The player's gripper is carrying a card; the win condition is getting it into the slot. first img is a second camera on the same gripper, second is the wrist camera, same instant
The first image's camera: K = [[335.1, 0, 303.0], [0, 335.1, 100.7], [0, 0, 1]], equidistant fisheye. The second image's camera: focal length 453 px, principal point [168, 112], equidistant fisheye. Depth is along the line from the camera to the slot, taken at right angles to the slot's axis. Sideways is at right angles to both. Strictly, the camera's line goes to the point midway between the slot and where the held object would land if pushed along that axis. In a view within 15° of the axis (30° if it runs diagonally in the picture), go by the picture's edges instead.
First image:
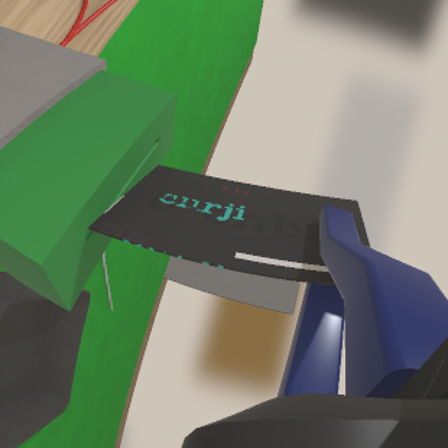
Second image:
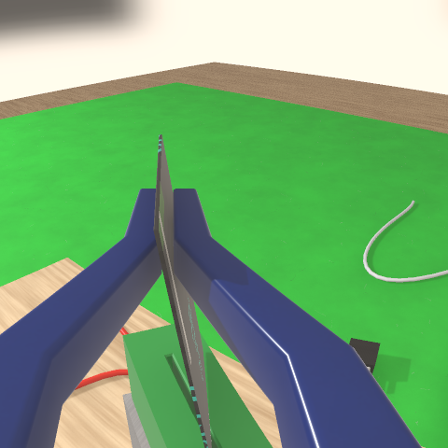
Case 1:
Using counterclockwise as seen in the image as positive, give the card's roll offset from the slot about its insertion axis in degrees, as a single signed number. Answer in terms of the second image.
-17.9

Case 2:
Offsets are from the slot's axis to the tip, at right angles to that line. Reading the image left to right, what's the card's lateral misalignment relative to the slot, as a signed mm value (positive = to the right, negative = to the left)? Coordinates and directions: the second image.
+3.7 mm

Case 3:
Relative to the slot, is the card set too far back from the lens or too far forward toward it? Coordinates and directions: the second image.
Too far back from the lens, 1.0 mm.

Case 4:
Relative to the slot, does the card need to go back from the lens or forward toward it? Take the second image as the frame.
Forward toward the lens, 1.0 mm.

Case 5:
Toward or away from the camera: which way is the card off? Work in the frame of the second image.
Away from the camera

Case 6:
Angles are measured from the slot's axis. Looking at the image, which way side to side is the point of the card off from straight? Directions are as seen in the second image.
Right
